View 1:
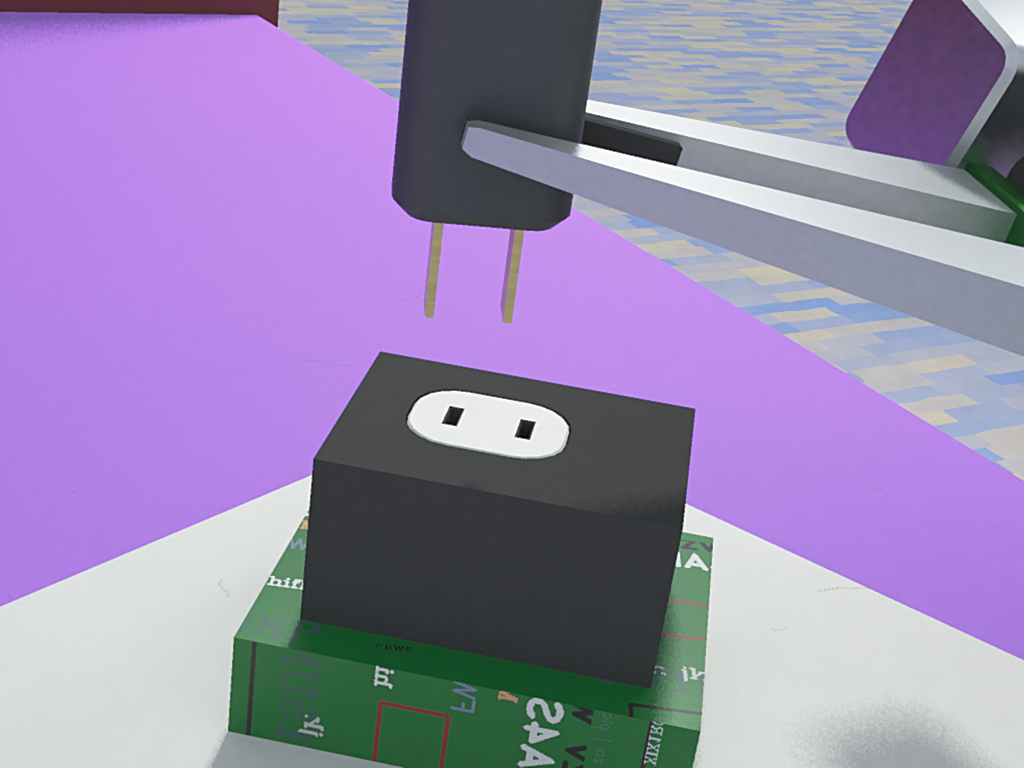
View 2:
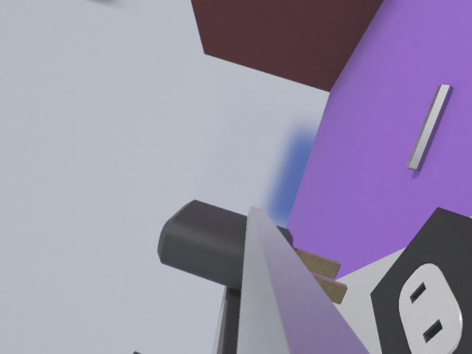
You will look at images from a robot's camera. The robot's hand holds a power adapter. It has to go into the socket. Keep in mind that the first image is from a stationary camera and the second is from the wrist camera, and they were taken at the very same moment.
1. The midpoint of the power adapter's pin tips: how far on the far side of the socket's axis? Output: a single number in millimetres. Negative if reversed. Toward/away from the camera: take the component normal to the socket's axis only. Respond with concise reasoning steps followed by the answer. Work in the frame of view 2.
View 2: tip at [340, 282], socket at [424, 310]
View 1: tip at [467, 313], socket at [489, 422]
Let g be the gap along the axis, d the offset away from view 2's camera, and s the offset downward in view 2
s ≈ 0.8 mm
In view 2 it looks 22.6 mm out along the axis: 0.84 g + 0.54 d = 22.6
In view 1 it looks 17.1 mm out along the axis: 0.9 g - 0.26 d - 0.35 s = 17.1
Solving: g = 21.7 mm, d = 8.1 mm
So: +8.1

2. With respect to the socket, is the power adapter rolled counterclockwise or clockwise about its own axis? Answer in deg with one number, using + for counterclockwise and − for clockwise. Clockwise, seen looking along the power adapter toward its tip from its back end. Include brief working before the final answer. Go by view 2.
Across its tip, its midline runs from [337, 290] to [344, 274]
Matched to the socket, that would run from [337, 288] to [344, 275]
So it's rolled about 14° counterclockwise
So: +14

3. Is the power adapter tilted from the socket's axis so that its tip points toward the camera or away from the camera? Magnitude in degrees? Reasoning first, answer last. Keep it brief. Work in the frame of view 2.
If it were straight, the power adapter would be seen about 71° from end-on
It's seen about 72° from end-on
Its back end leans 72 - 71 = 1° away from the camera, so its tip points toward the camera
So: toward, 1 degree

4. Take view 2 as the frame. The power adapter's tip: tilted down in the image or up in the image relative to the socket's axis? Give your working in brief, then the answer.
Tip at [340, 282]
50 mm back along its center line: [196, 234]
If it were straight, that would be at [197, 228]
The difference has a component of 5.4 px down in the image
At about 3.0 px/mm, that's 5.4 / 3.0 = 1.8 mm
Its back end leans asin(1.8 / 50) = 2° that way, so its tip points up in the image
So: up
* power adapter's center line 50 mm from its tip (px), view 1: [504, 8]
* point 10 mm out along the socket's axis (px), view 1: [496, 370]
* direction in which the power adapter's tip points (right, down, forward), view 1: [-0.12, 0.88, 0.45]
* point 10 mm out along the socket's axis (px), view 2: [390, 298]
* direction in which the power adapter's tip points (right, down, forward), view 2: [0.95, 0.29, -0.12]
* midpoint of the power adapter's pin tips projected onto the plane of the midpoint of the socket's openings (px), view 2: [407, 307]
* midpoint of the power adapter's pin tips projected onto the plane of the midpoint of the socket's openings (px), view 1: [452, 431]

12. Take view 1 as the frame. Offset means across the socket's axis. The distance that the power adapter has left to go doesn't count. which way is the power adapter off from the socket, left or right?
left

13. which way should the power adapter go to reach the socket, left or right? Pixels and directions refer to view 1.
right
